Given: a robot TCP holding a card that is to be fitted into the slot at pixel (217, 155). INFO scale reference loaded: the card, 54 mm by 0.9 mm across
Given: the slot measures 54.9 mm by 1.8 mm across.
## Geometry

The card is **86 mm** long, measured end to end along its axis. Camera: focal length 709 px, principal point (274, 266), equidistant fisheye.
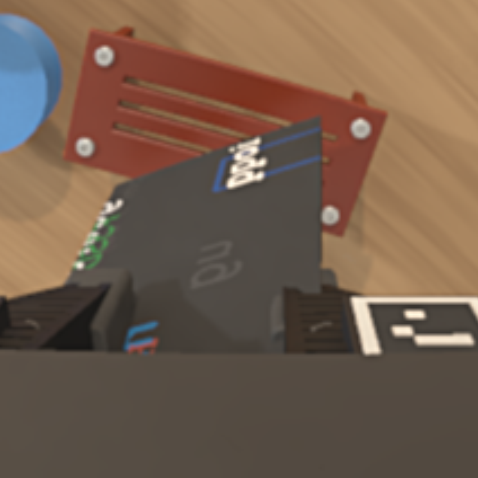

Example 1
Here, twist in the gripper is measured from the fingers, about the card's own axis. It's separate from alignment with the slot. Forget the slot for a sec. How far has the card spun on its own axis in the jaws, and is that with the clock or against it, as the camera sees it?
21.0 degrees against the clock

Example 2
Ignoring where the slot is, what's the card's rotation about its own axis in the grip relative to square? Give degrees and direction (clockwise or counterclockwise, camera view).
21.0° counterclockwise

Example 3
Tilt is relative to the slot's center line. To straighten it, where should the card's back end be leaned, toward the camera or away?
It should be leaned toward the camera.

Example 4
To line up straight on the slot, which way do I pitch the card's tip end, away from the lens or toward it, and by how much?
Away from the lens, 7.0°

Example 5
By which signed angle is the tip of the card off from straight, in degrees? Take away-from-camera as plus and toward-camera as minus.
-7.0°

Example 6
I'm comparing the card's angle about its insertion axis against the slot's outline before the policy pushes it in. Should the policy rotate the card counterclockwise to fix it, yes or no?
No.

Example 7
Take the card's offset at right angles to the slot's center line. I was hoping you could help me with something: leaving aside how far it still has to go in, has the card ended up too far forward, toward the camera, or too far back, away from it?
forward

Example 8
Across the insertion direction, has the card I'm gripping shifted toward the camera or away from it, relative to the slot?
It has shifted toward the camera.

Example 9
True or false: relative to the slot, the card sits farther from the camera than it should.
False
